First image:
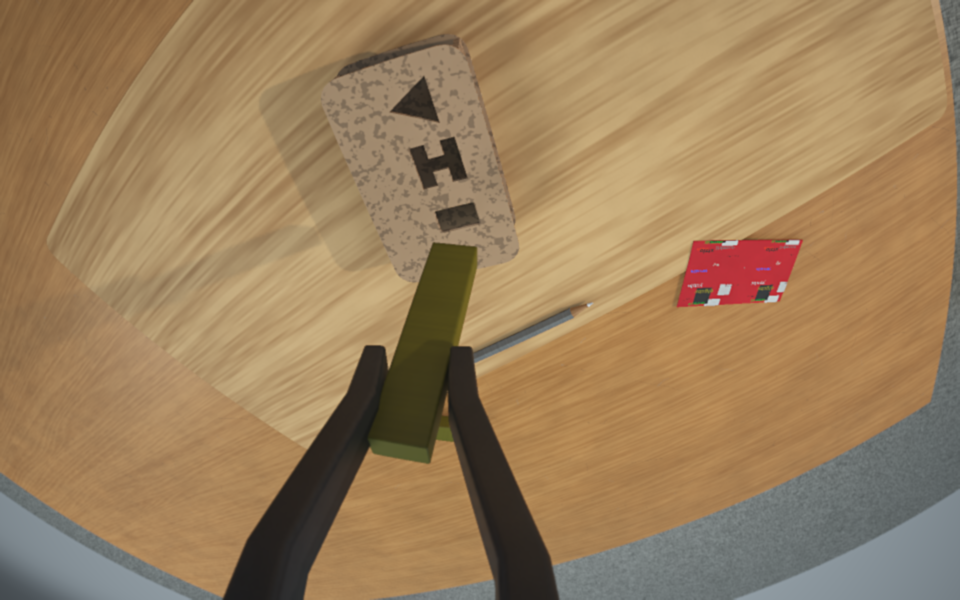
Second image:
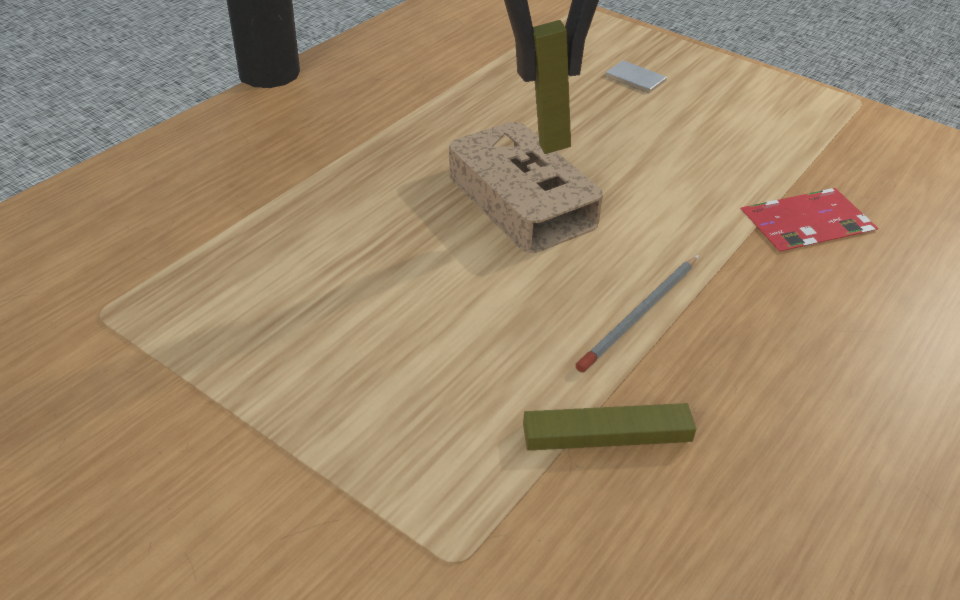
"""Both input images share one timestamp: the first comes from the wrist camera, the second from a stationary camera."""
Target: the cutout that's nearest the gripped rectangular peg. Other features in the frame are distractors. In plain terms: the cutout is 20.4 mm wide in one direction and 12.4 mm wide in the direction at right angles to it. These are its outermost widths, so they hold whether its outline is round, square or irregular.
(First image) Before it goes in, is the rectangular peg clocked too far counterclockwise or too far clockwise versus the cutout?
clockwise

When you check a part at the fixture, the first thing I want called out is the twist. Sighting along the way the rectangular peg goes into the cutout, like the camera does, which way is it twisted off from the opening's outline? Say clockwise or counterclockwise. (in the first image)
clockwise

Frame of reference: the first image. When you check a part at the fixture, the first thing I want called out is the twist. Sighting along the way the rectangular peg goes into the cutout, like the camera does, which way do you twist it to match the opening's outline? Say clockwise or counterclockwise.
counterclockwise

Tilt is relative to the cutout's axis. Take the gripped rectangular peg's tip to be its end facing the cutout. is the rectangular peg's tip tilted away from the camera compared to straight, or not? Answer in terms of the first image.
no

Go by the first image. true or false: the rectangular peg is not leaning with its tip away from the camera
true

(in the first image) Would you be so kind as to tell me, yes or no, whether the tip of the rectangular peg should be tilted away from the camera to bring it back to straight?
Yes

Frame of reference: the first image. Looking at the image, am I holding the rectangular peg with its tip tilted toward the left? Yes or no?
No

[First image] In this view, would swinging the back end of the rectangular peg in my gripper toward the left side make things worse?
Yes

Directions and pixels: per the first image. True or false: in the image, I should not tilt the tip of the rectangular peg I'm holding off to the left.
False
